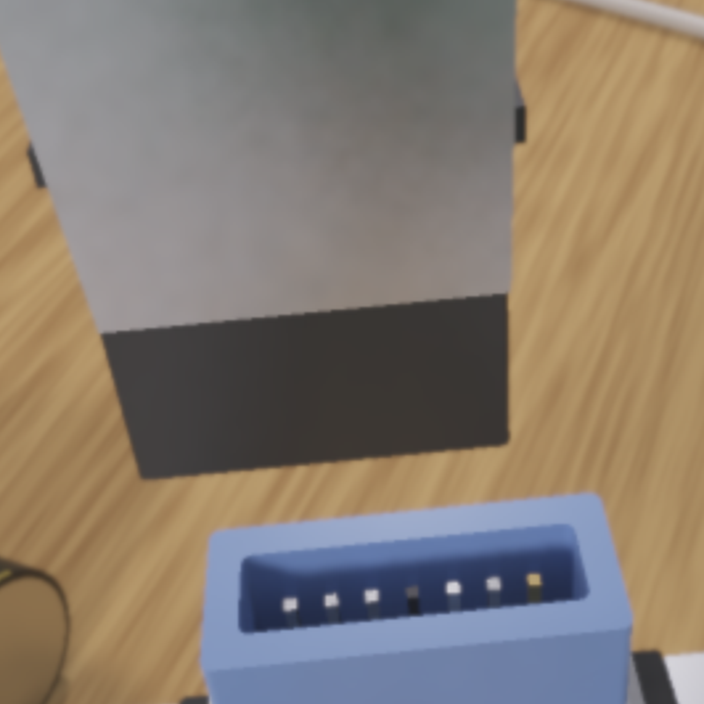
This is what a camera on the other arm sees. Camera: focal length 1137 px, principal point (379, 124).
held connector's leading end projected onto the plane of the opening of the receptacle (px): (342, 554)
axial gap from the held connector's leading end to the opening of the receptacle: 11.0 mm
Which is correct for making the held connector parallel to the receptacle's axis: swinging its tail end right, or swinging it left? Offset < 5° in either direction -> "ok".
ok
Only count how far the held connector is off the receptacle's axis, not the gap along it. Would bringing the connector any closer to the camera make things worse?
No
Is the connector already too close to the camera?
No
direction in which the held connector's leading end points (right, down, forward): [0.07, 0.84, 0.55]
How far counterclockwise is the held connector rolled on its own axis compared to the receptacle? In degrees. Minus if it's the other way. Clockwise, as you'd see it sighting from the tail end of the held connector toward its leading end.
0
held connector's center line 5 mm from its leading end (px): (315, 368)
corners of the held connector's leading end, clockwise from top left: (148, 416), (498, 382), (511, 449), (139, 485)
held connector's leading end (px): (324, 432)
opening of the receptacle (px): (410, 576)
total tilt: 0°
